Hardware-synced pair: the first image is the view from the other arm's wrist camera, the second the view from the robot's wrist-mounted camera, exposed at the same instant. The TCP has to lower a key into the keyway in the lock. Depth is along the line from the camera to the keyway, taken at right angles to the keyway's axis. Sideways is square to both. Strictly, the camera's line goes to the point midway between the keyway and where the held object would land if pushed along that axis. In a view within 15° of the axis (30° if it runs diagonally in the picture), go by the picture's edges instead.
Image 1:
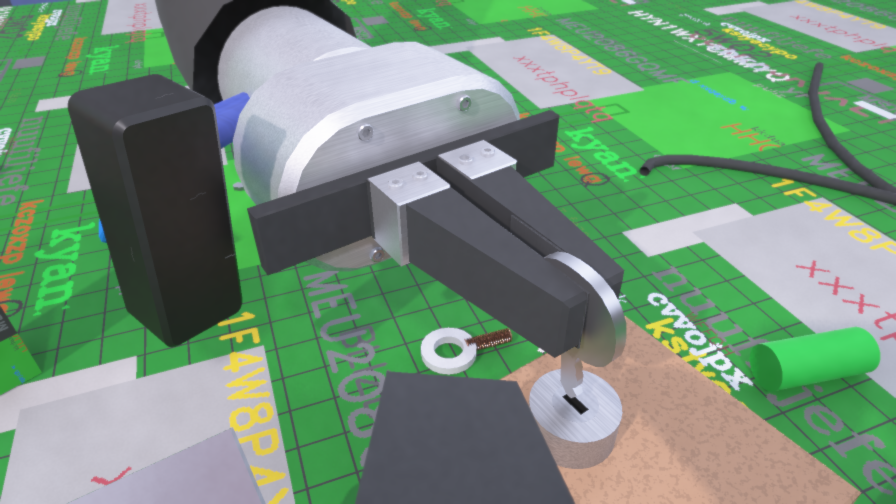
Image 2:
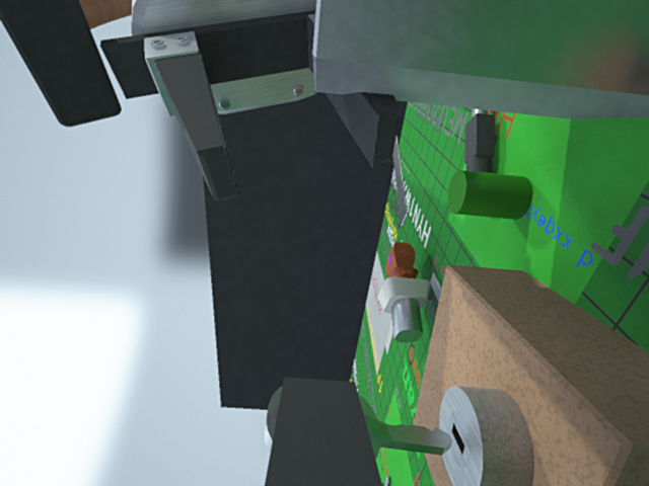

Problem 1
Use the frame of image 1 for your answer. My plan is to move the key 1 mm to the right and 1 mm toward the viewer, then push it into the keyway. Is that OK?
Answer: No. Swing the key's tail end 4° to the right and 4° away from the viewer, pivoting on its tip. Then make that move, and guide it straight in.
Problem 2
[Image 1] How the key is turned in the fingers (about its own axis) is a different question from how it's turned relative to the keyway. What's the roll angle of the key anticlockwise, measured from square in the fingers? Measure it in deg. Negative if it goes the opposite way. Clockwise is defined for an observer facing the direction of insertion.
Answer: 0
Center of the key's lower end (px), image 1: (571, 393)
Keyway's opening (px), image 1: (575, 403)
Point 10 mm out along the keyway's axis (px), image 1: (579, 379)
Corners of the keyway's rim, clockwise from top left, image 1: (561, 396), (569, 391), (589, 409), (580, 415)
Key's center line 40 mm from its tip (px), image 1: (577, 288)
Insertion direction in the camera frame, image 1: [0.01, 0.79, 0.61]
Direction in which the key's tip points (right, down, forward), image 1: [0.10, 0.76, 0.64]
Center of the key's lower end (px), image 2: (449, 441)
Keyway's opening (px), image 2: (458, 438)
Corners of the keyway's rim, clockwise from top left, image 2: (453, 422), (465, 445), (462, 455), (451, 431)
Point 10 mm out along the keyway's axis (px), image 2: (420, 436)
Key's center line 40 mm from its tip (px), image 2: (294, 420)
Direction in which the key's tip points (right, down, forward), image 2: [0.98, 0.18, 0.09]
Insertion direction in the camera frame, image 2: [1.00, 0.09, 0.05]
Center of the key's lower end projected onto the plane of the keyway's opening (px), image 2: (460, 442)
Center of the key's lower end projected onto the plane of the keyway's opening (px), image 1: (570, 400)
